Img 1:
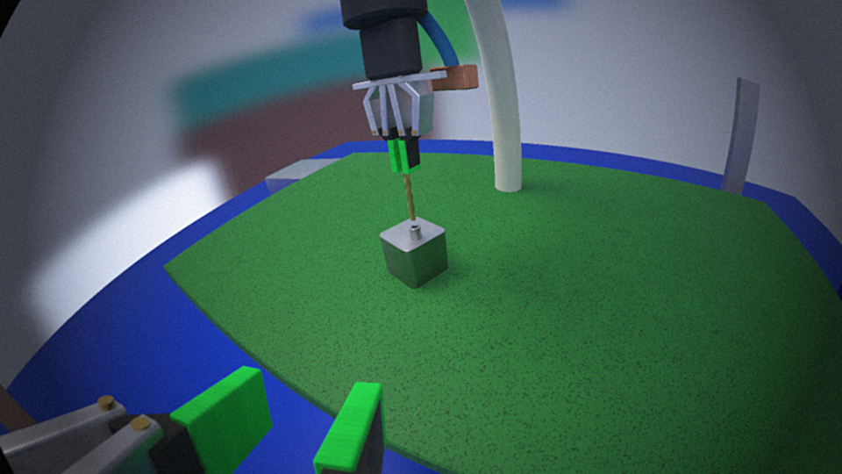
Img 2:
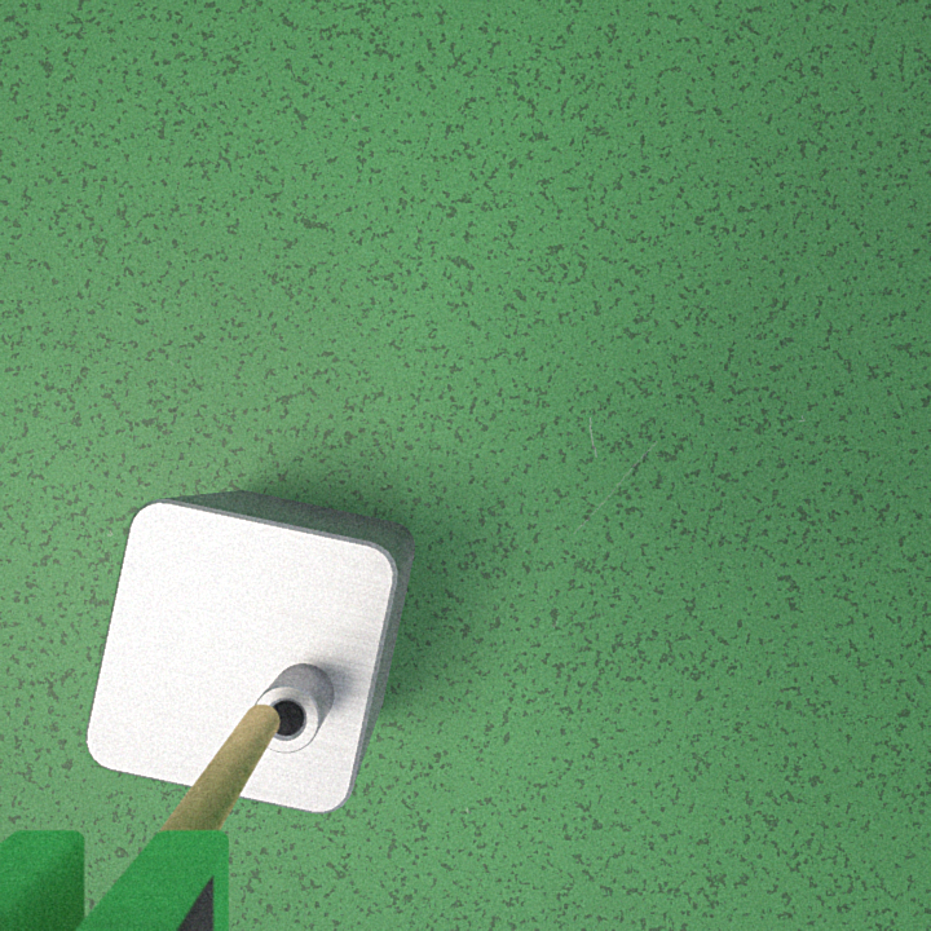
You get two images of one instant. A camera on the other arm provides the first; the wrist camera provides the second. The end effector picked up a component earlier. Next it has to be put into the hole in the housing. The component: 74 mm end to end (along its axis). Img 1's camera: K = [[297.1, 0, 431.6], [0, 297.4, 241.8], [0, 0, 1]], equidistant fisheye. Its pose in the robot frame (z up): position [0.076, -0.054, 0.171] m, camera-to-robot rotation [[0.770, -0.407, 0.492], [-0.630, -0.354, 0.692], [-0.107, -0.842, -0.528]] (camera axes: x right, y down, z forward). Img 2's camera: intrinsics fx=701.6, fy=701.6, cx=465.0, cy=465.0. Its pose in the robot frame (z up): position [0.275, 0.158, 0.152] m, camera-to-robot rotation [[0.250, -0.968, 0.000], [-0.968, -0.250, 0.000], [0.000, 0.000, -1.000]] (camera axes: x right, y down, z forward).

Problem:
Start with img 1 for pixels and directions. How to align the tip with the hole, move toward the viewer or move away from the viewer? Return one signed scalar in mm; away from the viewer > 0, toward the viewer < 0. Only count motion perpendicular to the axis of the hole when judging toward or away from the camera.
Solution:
-3.2

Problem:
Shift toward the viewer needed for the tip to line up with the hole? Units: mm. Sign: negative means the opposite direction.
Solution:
3.2
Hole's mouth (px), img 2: [285, 719]
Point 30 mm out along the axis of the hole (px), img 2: [231, 796]

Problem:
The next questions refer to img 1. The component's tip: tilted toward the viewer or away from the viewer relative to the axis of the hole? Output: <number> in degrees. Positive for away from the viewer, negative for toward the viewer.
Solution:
3

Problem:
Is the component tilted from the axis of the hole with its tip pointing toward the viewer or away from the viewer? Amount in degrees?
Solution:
3° away
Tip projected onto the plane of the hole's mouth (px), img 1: [413, 225]
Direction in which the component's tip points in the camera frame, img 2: [-0.04, -0.03, 1.00]

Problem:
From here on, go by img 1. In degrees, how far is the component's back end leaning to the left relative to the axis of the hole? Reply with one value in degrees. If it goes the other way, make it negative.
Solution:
0
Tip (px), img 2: [261, 721]
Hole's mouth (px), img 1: [414, 226]
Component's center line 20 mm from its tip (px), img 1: [410, 202]
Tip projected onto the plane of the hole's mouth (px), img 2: [272, 708]
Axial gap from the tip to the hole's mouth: 6.9 mm
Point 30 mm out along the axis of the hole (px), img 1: [410, 200]
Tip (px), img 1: [413, 219]
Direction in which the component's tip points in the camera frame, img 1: [0.09, 0.82, 0.56]

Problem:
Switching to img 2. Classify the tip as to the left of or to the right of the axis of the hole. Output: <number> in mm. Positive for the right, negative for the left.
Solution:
-2.4

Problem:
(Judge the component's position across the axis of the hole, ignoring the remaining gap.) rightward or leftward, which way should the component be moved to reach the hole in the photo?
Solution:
rightward
